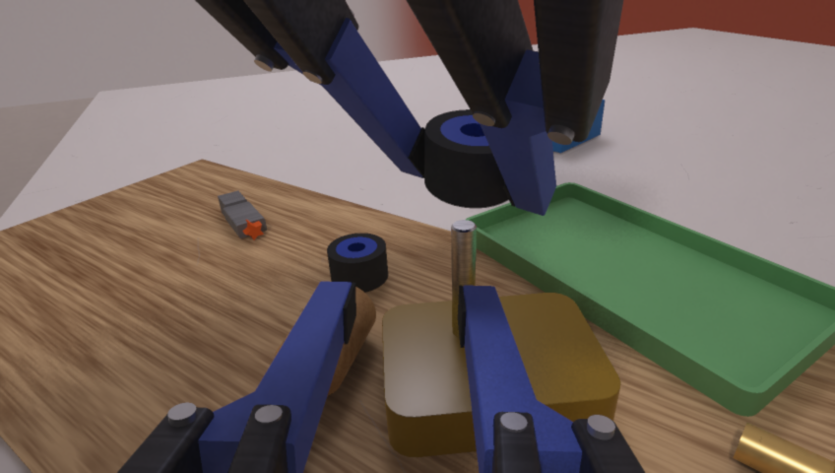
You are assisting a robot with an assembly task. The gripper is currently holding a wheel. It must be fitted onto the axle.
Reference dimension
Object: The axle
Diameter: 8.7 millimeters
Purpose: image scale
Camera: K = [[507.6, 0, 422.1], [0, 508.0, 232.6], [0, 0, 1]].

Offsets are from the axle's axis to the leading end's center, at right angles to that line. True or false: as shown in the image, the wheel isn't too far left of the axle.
True
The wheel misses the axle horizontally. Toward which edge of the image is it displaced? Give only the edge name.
right
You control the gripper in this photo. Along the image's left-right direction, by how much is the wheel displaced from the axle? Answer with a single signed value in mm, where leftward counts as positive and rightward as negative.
-2.4 mm
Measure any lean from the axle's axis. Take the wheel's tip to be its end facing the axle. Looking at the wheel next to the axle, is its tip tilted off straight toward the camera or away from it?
Its tip is tilted off away from the camera.
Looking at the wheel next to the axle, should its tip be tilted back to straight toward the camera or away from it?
Its tip should be tilted back toward the camera.
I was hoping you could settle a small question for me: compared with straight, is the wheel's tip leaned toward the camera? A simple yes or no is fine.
No
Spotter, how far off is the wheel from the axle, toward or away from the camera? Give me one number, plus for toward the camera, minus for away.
+3.2 mm
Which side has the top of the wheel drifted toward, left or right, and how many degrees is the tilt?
Right, 3°
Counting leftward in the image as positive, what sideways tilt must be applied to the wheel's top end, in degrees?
3°
